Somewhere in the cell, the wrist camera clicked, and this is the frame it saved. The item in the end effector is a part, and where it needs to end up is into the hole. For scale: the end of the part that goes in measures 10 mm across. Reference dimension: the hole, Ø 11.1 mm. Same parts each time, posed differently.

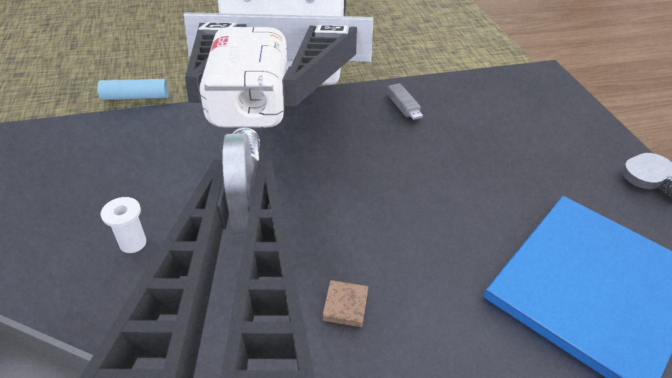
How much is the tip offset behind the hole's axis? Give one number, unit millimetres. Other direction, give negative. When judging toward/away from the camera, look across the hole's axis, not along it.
-2.4
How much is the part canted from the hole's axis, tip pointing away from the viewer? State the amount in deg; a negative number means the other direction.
4
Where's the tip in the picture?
[245, 139]
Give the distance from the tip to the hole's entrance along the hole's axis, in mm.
25.0 mm

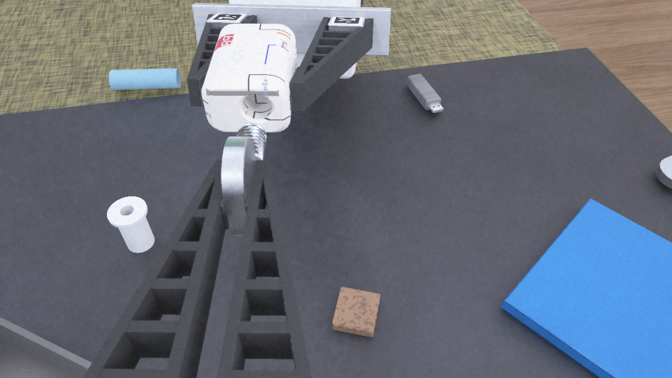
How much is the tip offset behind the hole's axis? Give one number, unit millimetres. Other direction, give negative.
0.0
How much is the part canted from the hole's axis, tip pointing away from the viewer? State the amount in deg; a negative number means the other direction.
0
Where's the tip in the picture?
[252, 133]
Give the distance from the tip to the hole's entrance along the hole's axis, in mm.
13.9 mm

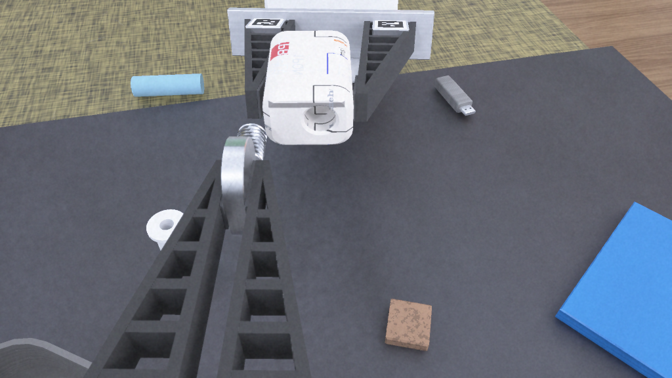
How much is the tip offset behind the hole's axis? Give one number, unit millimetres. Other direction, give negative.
4.8
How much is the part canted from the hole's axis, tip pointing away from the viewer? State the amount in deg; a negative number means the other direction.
0
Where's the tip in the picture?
[252, 133]
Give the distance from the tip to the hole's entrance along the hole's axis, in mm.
4.4 mm

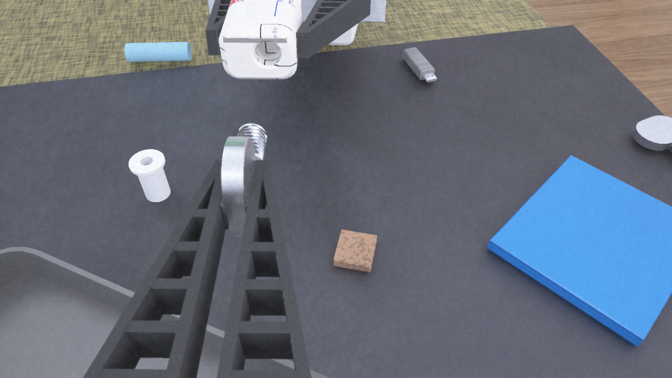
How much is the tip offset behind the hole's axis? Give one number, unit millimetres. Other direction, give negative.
0.0
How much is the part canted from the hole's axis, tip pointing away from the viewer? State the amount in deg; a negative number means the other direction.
0
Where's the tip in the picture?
[252, 133]
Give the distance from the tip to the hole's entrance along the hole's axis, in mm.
49.4 mm

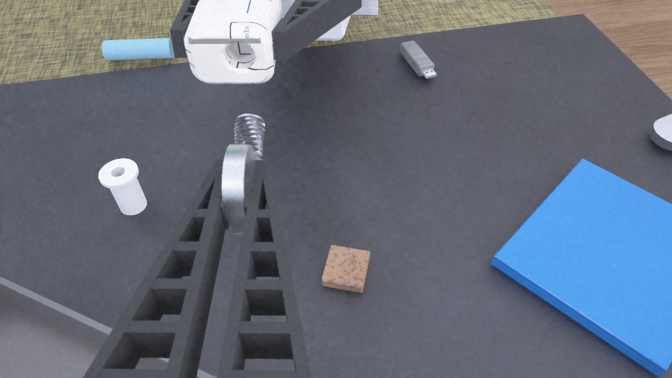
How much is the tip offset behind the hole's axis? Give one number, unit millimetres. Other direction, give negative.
3.9
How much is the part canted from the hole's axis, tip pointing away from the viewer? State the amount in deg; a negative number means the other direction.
-16
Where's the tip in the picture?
[250, 121]
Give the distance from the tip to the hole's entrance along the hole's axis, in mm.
28.1 mm

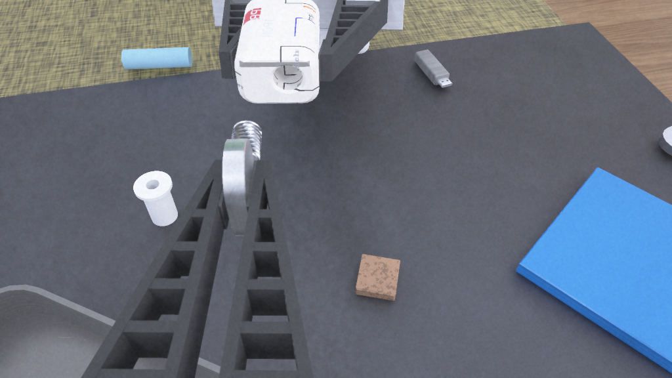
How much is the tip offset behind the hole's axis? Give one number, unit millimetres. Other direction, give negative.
3.1
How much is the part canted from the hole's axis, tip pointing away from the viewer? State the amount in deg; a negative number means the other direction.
-2
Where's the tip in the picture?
[247, 130]
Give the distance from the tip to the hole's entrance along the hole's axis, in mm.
27.3 mm

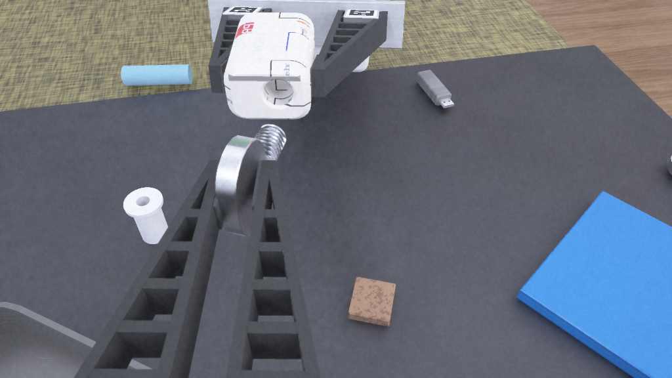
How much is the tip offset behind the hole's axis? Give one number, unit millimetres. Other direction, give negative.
2.6
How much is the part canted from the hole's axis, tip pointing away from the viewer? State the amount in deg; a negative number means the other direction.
-4
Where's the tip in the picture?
[273, 134]
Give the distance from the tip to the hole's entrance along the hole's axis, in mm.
19.6 mm
